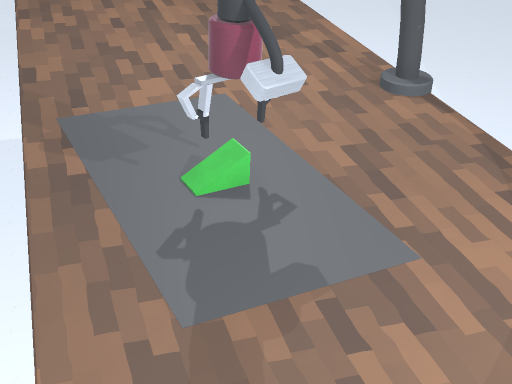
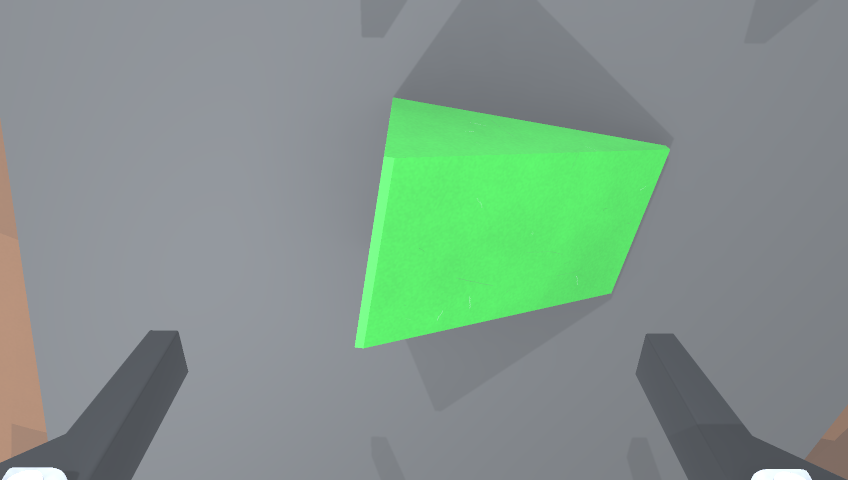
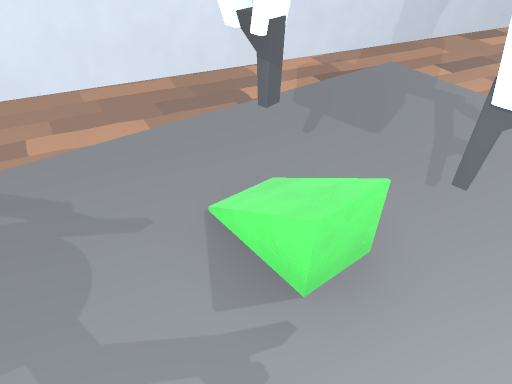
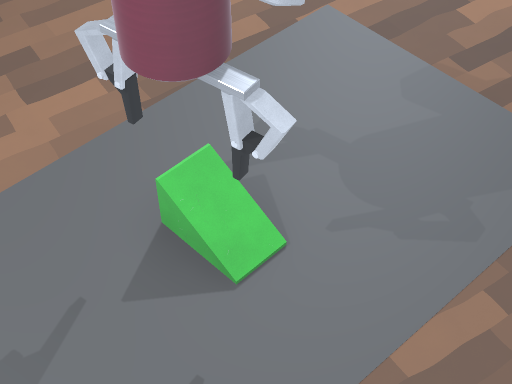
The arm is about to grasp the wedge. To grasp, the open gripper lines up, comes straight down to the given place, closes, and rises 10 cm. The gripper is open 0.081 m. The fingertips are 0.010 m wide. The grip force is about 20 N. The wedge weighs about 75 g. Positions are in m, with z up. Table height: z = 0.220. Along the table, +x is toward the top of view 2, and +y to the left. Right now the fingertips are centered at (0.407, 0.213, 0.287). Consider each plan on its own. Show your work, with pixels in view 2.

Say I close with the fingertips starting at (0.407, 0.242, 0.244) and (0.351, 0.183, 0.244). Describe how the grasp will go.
Open fingertips: (299, 236) and (518, 404)
Their height above the table: 0.024 m
Way in: clear.
The fingers overlap it by 0.020 m from their tips.
They meet a corner or a slope.
That's too steep for friction to hold.
Answer: It slips out as the fingers close.

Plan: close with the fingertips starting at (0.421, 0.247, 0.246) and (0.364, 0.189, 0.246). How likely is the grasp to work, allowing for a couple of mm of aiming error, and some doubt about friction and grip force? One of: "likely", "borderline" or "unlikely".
Open fingertips: (267, 189) and (504, 374)
Their height above the table: 0.026 m
Way in: clear.
The fingers overlap it by 0.018 m from their tips.
They meet a corner or a slope.
That's too steep for friction to hold.
Answer: unlikely
